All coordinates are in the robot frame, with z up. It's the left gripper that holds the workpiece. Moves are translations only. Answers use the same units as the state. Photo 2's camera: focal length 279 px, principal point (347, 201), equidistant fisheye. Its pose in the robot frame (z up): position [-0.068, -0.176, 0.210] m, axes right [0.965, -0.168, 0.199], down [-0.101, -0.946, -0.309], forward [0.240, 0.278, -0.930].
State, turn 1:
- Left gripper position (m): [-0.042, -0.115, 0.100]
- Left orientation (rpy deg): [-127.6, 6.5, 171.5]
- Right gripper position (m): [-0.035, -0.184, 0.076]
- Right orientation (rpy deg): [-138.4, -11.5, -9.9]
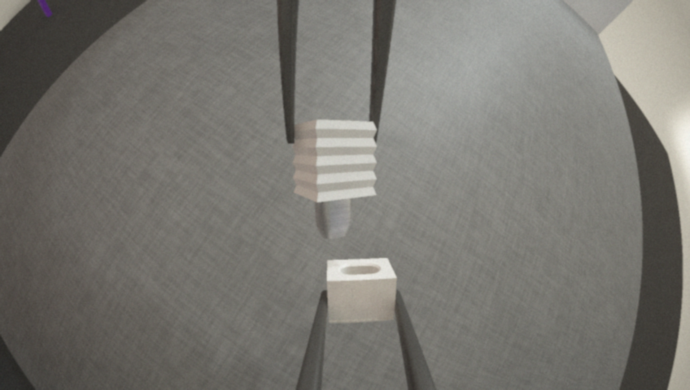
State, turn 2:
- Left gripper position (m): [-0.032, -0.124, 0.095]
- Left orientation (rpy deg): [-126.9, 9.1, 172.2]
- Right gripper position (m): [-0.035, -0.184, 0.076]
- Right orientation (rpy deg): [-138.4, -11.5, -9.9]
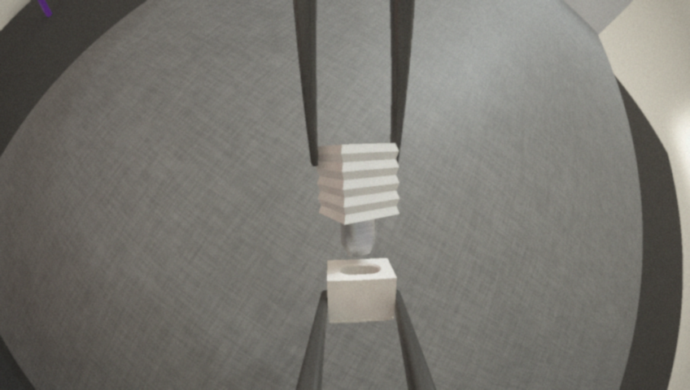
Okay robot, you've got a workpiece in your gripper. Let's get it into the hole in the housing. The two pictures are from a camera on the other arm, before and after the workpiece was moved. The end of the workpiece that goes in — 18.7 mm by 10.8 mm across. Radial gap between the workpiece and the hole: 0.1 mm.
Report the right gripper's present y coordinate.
-0.184 m
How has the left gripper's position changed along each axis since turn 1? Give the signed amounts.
[0.010, -0.009, -0.005]
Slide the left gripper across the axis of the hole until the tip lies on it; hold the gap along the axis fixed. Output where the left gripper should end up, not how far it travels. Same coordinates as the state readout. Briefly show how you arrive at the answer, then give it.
Now at [-0.032, -0.124, 0.095]
Move by [-0.002, -0.004, 0.007]
x: -0.032 - 0.002 = -0.034
y: -0.124 - 0.004 = -0.128
z: 0.095 + 0.007 = 0.102
Answer: [-0.034, -0.128, 0.102]
